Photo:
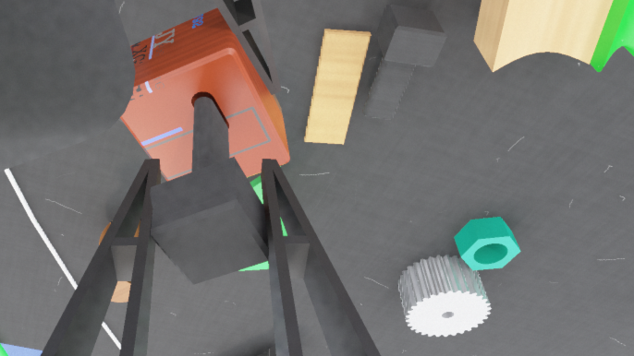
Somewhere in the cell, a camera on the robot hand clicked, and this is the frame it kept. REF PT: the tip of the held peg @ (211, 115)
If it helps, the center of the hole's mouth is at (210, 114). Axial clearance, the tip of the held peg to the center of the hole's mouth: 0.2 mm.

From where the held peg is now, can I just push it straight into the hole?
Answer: Yes. It's lined up and straight, so guide it straight in.
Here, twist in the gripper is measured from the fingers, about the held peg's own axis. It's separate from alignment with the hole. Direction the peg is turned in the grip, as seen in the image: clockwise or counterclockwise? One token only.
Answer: counterclockwise
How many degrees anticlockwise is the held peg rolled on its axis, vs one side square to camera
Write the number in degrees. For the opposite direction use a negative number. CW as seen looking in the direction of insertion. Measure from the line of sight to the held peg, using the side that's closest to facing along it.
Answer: 26
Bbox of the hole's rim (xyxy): [191, 91, 229, 134]
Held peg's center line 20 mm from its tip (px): (211, 167)
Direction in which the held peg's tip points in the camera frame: [-0.05, -0.67, 0.74]
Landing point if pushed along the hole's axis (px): (211, 115)
